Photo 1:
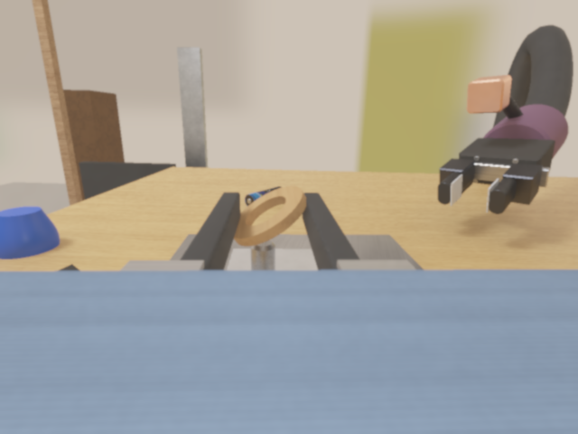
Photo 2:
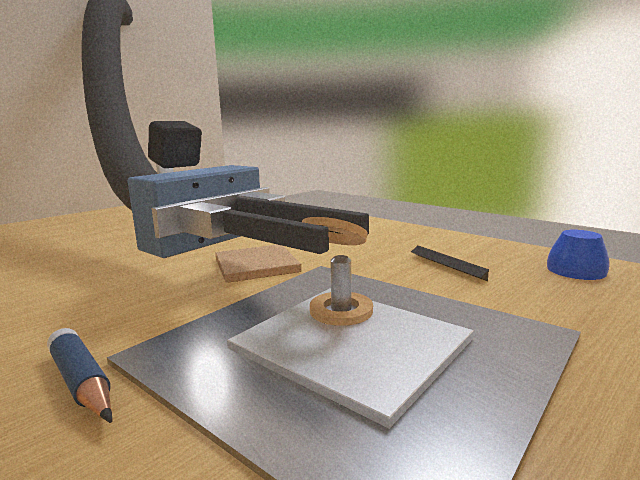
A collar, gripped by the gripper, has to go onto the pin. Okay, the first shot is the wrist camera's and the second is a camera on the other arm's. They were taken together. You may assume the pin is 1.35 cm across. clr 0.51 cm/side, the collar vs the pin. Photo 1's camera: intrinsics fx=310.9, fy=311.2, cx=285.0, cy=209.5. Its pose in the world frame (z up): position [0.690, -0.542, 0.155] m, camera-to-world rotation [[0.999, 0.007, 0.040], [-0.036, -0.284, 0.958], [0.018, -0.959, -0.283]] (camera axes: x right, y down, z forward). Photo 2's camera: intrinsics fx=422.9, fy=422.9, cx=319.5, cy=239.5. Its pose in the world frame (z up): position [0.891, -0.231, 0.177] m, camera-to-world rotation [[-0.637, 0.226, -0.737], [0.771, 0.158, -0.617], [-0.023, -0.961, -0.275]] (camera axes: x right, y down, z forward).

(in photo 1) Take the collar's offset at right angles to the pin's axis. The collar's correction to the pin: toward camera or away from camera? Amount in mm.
Away from camera, 3.1 mm.

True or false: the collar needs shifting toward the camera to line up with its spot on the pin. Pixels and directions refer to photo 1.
False

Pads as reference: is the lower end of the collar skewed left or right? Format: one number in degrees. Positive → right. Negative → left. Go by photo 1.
30.3

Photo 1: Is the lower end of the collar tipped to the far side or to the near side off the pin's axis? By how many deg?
9.0 degrees to the far side

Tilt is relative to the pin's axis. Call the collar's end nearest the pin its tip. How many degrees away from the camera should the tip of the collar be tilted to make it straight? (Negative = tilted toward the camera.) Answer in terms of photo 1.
-9.0°
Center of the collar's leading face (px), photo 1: (270, 218)
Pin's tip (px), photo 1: (263, 242)
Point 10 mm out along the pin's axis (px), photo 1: (263, 225)
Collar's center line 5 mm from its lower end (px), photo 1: (265, 210)
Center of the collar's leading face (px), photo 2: (333, 235)
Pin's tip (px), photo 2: (340, 257)
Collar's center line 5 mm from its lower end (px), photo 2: (334, 228)
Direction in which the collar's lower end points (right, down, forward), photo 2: [-0.19, 0.96, -0.23]
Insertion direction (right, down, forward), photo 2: [0.02, 0.96, 0.28]
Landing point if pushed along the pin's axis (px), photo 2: (333, 258)
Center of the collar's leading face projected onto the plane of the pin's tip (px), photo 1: (270, 244)

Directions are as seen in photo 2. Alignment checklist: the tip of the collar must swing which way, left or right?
right

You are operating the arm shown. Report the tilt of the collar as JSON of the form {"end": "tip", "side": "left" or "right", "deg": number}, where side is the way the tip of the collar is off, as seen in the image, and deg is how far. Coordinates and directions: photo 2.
{"end": "tip", "side": "left", "deg": 11.1}

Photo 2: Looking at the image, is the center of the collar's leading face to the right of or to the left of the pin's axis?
Left
